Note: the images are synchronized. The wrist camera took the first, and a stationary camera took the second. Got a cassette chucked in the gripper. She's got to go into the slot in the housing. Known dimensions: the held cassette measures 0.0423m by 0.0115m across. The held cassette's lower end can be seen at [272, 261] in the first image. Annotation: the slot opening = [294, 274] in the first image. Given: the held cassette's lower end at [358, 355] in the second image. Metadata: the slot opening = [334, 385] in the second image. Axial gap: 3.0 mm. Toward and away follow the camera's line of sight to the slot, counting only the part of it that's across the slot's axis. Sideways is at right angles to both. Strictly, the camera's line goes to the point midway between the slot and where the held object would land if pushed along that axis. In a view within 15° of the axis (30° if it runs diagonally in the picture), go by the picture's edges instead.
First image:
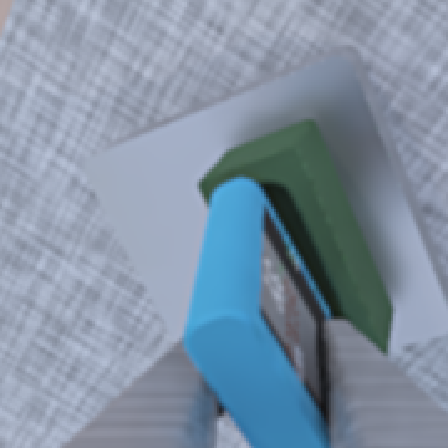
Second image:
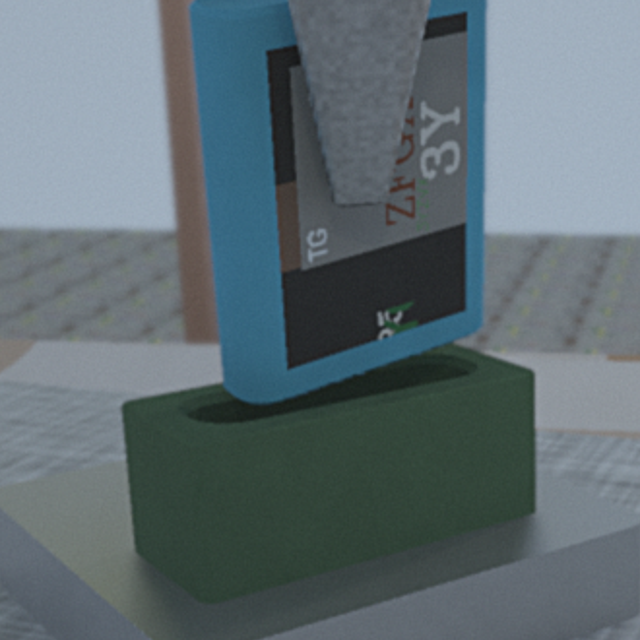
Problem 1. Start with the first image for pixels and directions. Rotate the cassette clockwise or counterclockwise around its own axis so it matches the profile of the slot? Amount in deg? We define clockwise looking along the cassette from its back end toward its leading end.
2° clockwise
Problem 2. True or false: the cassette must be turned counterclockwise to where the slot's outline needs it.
False
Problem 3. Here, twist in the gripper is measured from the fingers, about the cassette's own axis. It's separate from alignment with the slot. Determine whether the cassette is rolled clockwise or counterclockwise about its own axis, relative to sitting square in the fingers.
counterclockwise
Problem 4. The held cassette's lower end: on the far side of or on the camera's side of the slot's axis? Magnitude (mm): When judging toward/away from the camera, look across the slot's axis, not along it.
2.3 mm to the camera's side
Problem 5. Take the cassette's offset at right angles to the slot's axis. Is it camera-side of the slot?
Yes.
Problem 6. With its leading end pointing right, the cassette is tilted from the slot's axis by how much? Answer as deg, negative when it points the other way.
-12
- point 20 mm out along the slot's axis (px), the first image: [275, 318]
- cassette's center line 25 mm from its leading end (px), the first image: [272, 321]
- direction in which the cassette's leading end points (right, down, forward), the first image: [0.00, -0.44, 0.90]
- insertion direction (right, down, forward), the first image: [0.22, -0.42, 0.88]
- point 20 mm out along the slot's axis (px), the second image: [327, 247]
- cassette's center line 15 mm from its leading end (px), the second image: [355, 261]
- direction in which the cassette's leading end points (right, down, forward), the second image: [0.00, 0.87, 0.50]
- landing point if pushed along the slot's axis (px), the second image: [359, 375]
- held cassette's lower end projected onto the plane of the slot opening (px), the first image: [275, 255]
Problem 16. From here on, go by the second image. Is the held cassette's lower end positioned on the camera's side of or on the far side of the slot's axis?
far side
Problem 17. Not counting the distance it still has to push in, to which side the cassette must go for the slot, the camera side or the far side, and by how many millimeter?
To the camera side, 4.8 mm.
